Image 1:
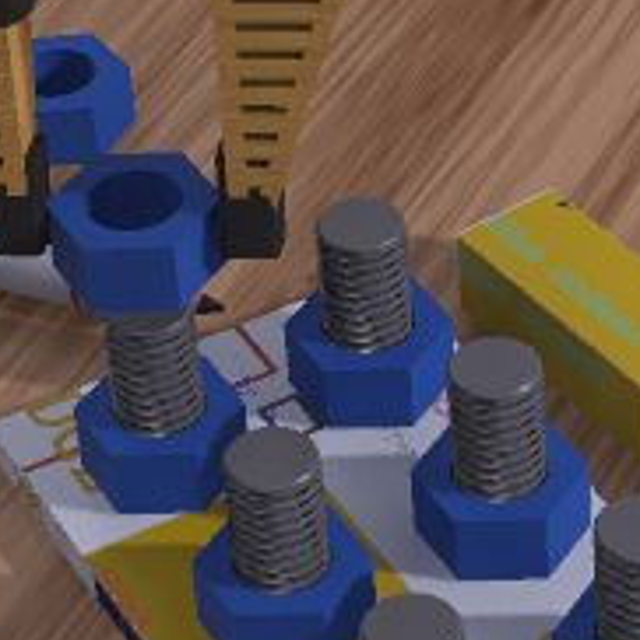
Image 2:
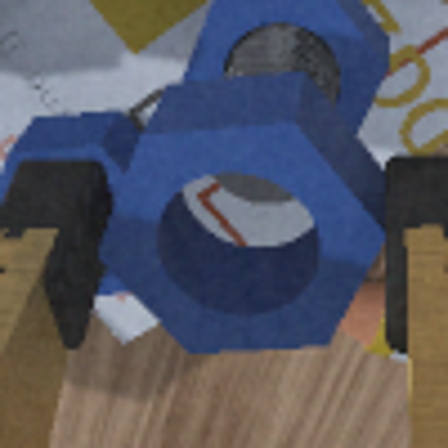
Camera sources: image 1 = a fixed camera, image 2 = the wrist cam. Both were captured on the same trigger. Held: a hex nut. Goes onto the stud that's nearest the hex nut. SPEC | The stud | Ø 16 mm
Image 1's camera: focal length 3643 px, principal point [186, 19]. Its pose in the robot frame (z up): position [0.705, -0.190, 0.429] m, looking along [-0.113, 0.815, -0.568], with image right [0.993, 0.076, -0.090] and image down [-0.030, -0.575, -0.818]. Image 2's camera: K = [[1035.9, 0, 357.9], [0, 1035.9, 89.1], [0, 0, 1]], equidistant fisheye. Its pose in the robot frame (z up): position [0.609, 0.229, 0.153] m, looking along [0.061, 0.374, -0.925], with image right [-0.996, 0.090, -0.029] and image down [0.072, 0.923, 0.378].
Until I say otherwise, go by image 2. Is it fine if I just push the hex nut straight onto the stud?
Yes. It's lined up and straight, so push it straight on.
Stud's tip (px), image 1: [146, 305]
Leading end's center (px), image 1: [141, 264]
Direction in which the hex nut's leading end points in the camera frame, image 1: [0.09, 0.82, 0.57]
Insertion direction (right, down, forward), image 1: [0.09, 0.82, 0.57]
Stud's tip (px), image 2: [263, 149]
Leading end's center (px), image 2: [254, 183]
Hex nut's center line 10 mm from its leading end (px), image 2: [242, 228]
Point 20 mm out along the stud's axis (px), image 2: [241, 234]
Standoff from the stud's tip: 9 mm
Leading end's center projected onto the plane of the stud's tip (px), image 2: [263, 149]
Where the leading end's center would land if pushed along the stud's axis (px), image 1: [146, 305]
